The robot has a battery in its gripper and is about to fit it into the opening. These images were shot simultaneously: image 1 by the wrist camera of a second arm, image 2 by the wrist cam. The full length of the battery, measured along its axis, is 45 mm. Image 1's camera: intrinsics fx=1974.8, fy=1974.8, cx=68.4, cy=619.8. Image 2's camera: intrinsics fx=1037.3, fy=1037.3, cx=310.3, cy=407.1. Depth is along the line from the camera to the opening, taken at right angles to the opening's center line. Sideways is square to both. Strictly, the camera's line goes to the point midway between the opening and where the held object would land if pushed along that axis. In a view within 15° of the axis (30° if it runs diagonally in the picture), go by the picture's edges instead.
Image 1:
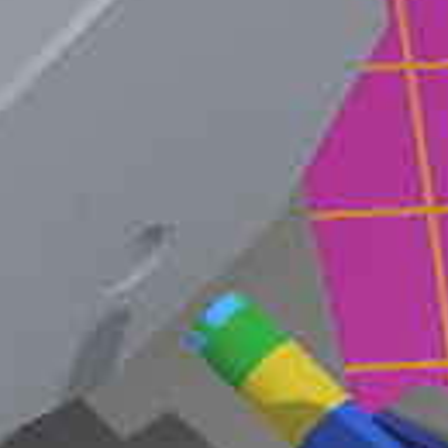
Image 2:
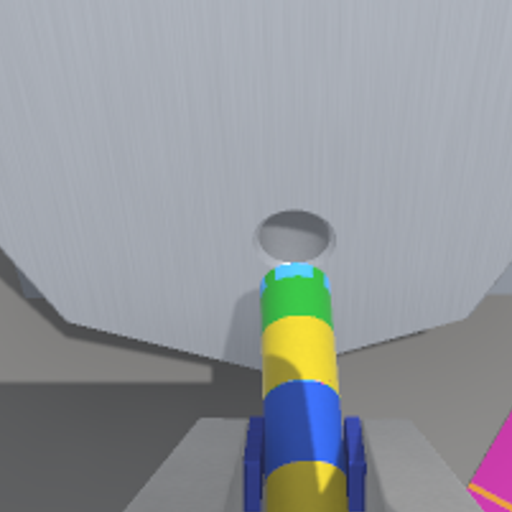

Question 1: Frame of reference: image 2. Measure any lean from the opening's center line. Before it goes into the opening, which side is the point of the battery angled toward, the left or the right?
It's angled toward the left.

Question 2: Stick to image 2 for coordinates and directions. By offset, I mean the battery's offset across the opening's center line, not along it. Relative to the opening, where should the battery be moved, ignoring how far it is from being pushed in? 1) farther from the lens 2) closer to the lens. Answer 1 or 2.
1
